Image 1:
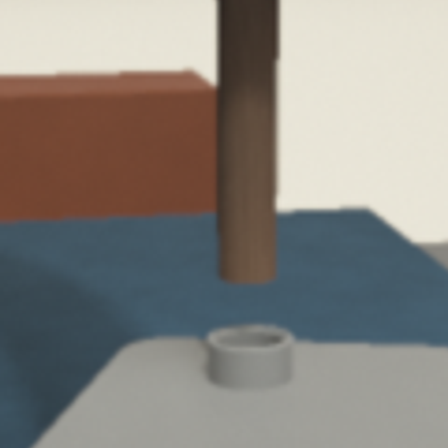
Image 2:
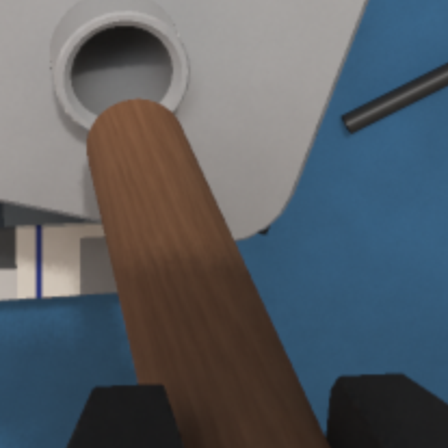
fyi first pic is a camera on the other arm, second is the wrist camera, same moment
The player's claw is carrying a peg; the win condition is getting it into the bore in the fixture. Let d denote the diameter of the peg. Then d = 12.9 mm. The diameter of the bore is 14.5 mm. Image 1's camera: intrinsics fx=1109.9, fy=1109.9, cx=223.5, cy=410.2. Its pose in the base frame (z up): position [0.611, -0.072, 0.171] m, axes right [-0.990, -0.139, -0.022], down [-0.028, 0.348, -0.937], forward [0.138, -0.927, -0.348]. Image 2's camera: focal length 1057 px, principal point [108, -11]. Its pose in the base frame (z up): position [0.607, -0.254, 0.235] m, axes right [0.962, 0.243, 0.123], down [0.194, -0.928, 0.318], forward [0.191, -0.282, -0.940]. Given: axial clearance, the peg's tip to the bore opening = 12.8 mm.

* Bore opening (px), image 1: [249, 336]
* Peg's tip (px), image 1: [246, 275]
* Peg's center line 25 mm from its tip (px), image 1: [247, 162]
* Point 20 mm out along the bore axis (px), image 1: [248, 247]
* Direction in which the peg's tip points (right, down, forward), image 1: [0.01, 0.92, 0.40]
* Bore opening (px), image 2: [123, 76]
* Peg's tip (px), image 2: [135, 145]
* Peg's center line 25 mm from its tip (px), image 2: [167, 240]
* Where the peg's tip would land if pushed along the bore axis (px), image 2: [122, 103]
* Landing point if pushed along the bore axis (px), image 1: [247, 331]
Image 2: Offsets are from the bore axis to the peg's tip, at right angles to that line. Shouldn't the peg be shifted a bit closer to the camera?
Yes
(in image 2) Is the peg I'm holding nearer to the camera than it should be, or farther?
It's farther than it should be.
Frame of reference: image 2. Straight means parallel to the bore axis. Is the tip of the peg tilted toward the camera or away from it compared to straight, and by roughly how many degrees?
Away from the camera, 3.4°
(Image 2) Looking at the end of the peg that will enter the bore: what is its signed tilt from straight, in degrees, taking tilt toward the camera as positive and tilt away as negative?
-3.4°
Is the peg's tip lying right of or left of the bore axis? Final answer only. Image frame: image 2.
Left
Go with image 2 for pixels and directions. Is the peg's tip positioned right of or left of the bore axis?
Left
